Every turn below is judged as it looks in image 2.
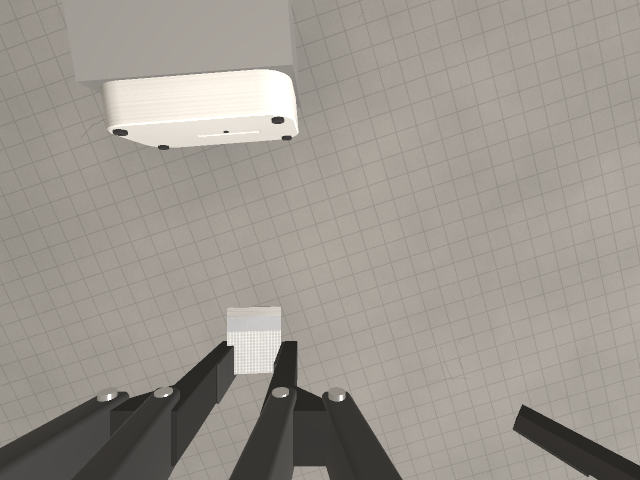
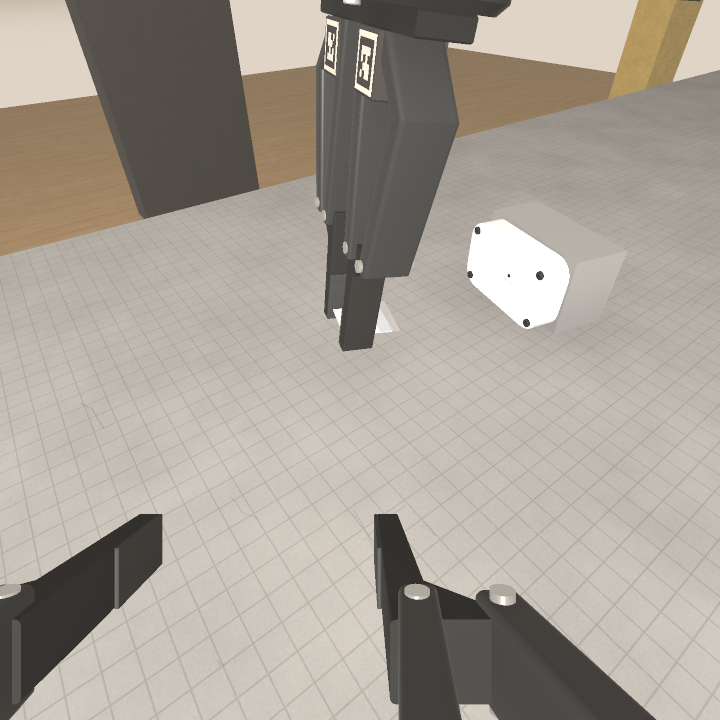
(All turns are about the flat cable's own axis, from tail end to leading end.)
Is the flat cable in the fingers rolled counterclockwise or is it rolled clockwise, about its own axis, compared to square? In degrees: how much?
6° clockwise

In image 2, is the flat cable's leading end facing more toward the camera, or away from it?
Away
